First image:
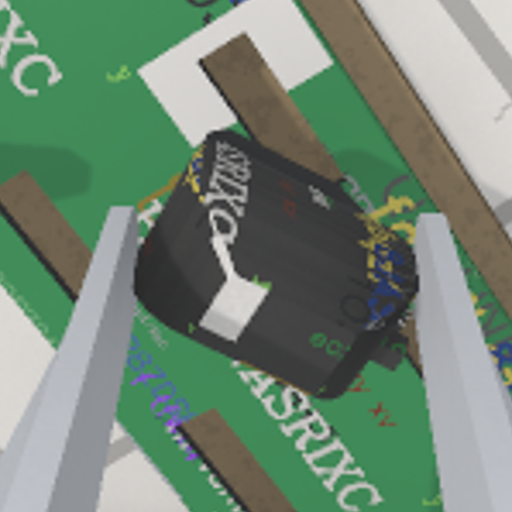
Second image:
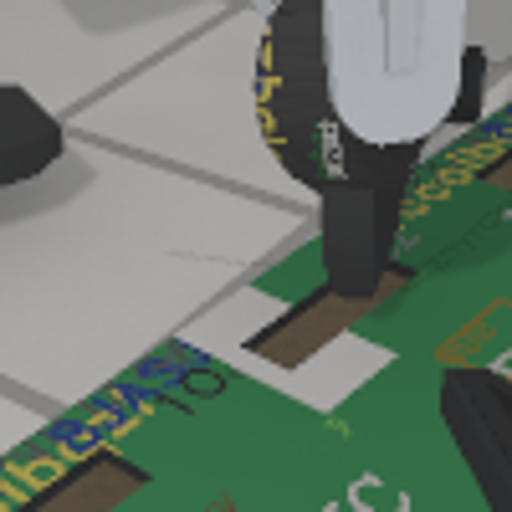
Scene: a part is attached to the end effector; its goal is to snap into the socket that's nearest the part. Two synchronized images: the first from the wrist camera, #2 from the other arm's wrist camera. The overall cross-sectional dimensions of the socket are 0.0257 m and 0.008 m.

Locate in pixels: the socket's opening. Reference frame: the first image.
(272, 122)

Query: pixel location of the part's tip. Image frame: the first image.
(277, 169)

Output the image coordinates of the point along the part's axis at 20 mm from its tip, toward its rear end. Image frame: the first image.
(275, 239)

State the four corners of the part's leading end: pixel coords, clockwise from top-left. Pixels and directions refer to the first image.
(229, 128), (339, 184), (323, 209), (214, 153)

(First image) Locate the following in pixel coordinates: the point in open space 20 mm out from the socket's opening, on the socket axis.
(256, 183)

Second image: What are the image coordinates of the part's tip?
(368, 263)

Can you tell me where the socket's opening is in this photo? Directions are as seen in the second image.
(332, 307)

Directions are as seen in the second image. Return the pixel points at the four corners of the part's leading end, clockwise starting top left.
(363, 229), (397, 231), (373, 300), (336, 297)

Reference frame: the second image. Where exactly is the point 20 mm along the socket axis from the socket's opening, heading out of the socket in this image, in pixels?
(329, 166)

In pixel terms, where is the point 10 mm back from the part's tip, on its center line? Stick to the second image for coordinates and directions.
(366, 189)

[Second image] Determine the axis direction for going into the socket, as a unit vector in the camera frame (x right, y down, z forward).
[0.08, 0.82, 0.56]

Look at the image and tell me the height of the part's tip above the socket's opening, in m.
0.005 m

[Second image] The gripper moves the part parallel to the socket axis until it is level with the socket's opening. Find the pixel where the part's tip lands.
(368, 295)

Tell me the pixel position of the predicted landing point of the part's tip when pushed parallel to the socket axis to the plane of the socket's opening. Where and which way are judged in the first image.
(280, 155)

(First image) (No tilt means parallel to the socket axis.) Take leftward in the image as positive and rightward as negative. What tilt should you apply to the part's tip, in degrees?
-5°

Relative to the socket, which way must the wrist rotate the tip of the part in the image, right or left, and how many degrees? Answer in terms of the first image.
Right, 5 degrees

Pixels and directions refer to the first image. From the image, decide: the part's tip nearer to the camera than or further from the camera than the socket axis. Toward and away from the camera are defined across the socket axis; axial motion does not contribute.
Further

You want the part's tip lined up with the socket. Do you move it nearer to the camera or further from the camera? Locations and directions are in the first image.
Nearer

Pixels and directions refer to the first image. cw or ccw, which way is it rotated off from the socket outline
ccw

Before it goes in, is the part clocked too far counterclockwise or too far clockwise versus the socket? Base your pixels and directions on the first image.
counterclockwise

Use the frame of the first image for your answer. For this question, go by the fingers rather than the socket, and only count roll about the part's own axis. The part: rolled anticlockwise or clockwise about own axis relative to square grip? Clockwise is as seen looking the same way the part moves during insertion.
Clockwise

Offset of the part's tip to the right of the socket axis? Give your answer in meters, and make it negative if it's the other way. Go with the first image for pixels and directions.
0.002
